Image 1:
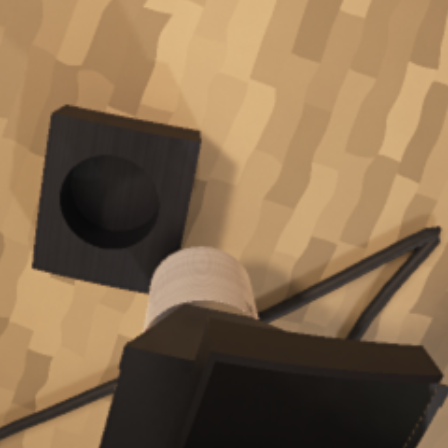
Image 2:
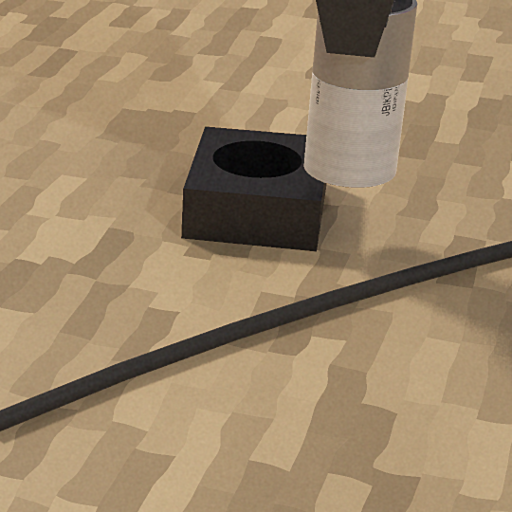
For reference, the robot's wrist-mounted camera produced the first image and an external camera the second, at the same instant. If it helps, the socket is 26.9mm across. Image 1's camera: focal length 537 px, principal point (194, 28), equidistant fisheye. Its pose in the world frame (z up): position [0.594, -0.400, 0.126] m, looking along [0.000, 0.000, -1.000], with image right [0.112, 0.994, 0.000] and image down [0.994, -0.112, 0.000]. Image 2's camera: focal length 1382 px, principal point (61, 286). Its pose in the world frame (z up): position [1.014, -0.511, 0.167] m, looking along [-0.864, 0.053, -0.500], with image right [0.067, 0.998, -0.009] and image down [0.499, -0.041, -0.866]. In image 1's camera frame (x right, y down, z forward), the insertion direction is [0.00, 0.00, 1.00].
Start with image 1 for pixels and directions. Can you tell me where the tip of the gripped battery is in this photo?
(200, 290)
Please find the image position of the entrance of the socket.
(108, 203)
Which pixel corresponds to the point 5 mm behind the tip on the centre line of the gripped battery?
(200, 299)
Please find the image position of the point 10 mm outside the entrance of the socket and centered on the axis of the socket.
(102, 216)
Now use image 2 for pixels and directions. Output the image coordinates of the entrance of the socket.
(257, 158)
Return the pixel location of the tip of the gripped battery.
(349, 169)
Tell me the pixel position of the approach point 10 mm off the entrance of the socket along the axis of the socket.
(259, 128)
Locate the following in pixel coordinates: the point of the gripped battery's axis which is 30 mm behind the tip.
(360, 69)
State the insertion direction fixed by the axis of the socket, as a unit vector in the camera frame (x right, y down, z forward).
[0.01, 0.87, 0.50]
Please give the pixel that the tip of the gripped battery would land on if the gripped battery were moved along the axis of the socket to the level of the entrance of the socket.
(347, 191)
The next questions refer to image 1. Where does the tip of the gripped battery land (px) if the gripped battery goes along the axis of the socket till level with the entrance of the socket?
(200, 278)
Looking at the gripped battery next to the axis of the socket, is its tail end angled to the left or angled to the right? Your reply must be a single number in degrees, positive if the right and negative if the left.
0.1
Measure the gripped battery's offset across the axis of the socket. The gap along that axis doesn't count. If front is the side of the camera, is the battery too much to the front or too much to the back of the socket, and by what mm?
Too much to the back, 17.0 mm.
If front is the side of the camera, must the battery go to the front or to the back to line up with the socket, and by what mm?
To the front, 17.0 mm.
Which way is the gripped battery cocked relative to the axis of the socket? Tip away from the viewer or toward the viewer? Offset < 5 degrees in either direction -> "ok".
ok
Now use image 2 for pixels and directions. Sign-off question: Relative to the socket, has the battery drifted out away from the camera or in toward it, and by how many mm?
In toward the camera, 18.2 mm
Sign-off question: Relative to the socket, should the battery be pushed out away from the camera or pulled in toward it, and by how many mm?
Out away from the camera, 18.2 mm
